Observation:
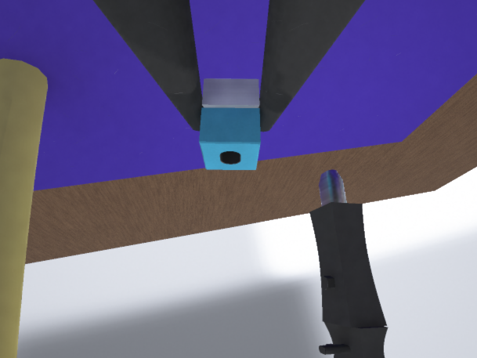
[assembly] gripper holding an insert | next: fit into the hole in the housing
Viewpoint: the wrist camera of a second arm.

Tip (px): (328, 172)
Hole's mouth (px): (230, 158)
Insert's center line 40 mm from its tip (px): (352, 323)
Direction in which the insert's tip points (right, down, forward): [-0.01, -0.90, 0.44]
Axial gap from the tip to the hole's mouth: 4.5 mm
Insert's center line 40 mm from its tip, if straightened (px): (350, 324)
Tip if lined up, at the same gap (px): (230, 171)
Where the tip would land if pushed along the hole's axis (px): (326, 159)

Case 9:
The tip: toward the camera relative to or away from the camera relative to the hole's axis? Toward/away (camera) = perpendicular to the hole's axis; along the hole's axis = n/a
Away

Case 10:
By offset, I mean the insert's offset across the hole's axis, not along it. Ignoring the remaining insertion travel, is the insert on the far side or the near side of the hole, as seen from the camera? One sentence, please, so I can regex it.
It is on the far side.

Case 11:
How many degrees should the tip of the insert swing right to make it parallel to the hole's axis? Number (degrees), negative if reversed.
1

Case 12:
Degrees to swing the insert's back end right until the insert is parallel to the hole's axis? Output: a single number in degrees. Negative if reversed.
-1

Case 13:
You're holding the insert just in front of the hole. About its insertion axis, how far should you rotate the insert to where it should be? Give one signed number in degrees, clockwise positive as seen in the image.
-14°

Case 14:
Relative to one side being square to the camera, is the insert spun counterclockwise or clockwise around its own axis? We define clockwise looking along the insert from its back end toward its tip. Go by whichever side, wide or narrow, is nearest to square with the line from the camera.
Clockwise
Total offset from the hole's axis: 30.8 mm
